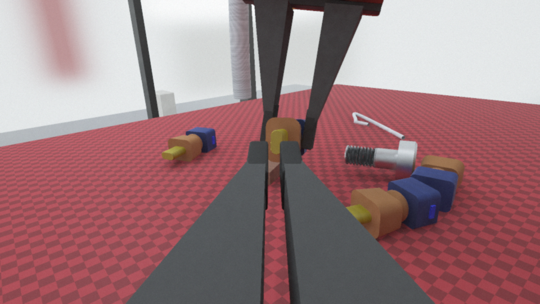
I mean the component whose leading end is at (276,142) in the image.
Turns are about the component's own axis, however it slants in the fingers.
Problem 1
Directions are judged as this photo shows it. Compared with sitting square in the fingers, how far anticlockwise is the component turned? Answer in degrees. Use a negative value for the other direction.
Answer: +8
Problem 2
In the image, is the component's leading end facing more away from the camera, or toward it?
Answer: Toward
